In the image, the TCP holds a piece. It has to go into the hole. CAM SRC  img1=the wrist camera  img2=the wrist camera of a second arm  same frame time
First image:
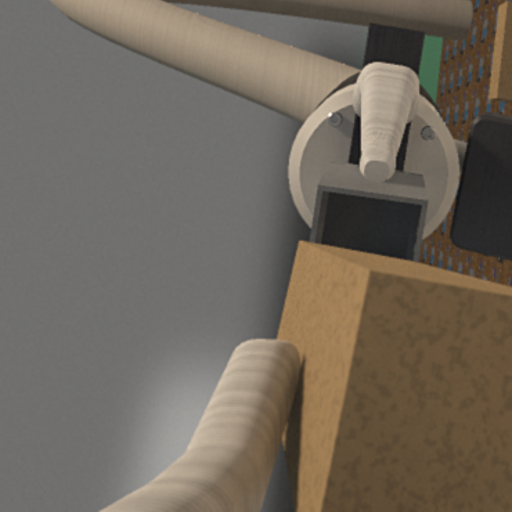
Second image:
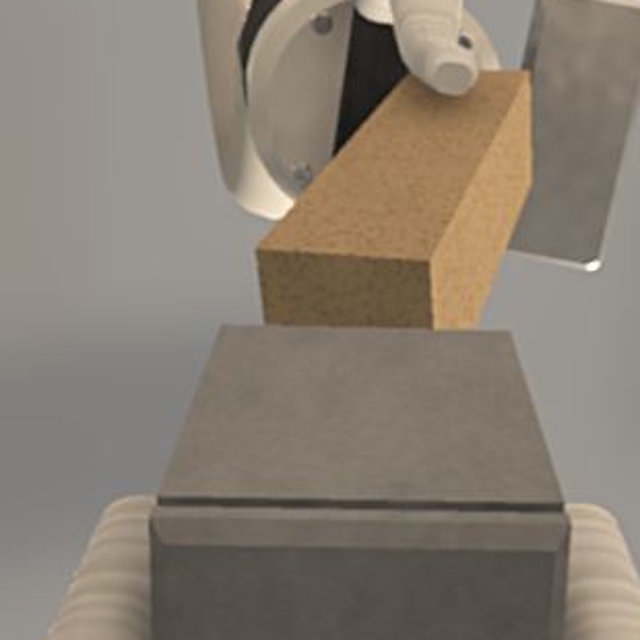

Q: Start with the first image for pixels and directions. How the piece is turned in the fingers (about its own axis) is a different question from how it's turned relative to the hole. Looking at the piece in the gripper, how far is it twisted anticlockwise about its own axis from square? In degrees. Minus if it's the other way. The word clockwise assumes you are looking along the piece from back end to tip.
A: -9
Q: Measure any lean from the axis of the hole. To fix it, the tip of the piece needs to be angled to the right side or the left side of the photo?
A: It needs to be angled to the right side.
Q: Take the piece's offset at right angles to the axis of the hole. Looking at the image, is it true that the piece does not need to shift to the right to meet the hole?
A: No
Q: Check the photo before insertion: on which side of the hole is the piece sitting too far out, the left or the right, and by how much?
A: The left, 2.0 mm
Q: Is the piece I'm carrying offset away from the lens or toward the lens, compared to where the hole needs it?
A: It's offset away from the lens.
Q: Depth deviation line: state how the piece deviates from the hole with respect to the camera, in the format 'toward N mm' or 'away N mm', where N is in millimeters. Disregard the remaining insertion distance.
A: away 2.2 mm
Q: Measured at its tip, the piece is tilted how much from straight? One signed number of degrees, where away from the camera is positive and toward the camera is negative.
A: +17°
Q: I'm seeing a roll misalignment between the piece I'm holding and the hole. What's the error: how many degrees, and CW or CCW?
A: 4° CW
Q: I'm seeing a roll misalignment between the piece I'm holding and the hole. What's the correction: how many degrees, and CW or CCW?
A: 4° CCW
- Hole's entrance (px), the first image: [365, 246]
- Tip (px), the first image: [345, 311]
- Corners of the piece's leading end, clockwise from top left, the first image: [299, 240], [414, 261], [391, 383], [270, 366]
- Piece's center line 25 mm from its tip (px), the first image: [368, 334]
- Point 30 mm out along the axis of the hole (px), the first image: [358, 297]
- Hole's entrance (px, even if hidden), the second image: [362, 457]
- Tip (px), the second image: [347, 334]
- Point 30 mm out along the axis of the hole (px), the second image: [366, 326]
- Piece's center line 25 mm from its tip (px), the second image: [402, 242]
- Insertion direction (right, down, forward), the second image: [0.02, 0.24, -0.97]
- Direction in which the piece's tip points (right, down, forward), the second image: [-0.27, 0.37, -0.89]
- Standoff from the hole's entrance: 32.1 mm
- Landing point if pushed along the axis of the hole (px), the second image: [337, 477]
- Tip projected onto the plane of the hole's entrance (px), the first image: [354, 254]
